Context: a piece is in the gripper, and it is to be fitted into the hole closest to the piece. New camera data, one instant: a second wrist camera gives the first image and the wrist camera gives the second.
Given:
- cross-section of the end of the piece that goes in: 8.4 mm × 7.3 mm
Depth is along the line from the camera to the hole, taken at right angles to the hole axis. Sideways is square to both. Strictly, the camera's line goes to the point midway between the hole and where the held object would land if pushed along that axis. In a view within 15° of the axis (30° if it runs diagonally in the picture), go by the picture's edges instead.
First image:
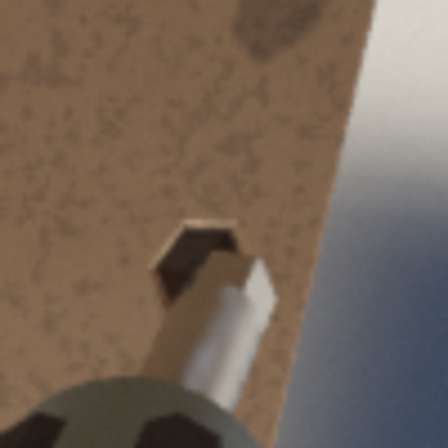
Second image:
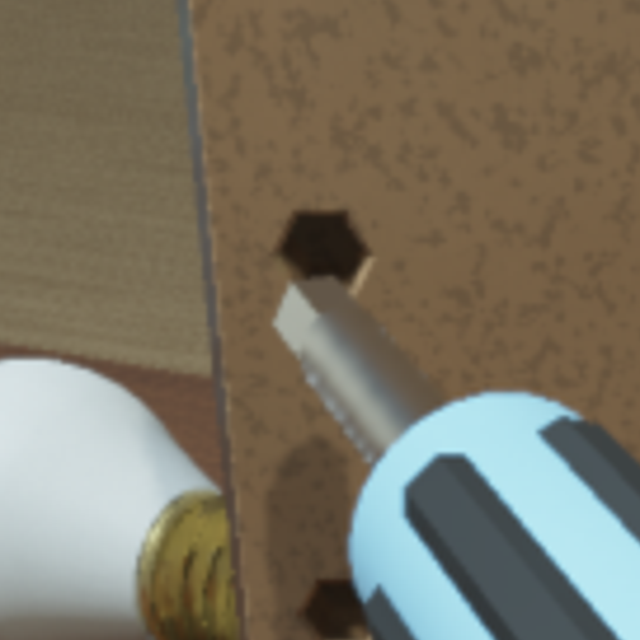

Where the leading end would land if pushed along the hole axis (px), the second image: (324, 278)
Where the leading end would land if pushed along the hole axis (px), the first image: (205, 247)
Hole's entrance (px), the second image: (322, 257)
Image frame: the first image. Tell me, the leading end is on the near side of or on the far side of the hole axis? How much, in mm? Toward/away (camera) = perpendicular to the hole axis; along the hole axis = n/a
Near side, 2 mm
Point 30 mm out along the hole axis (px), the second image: (292, 367)
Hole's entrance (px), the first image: (202, 269)
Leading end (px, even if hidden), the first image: (229, 292)
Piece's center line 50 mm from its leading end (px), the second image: (494, 540)
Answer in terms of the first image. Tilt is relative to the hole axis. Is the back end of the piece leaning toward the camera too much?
Yes
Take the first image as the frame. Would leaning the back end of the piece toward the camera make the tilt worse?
Yes
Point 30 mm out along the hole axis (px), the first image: (273, 404)
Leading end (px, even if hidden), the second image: (314, 315)
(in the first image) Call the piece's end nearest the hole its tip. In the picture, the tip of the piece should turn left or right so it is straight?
left
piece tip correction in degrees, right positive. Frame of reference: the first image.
-16
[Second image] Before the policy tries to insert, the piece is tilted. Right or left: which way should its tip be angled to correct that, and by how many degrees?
Right, 20 degrees
